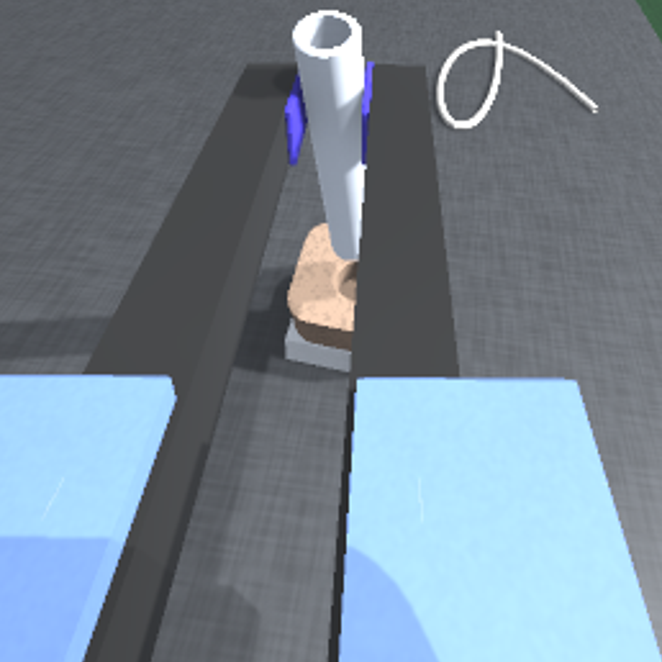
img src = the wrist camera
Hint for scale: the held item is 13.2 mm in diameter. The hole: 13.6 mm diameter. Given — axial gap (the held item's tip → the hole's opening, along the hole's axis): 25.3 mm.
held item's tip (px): [353, 240]
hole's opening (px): [357, 279]
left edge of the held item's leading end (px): [331, 243]
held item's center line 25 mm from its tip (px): [347, 195]
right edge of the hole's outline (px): [377, 276]
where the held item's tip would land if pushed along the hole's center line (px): [355, 277]
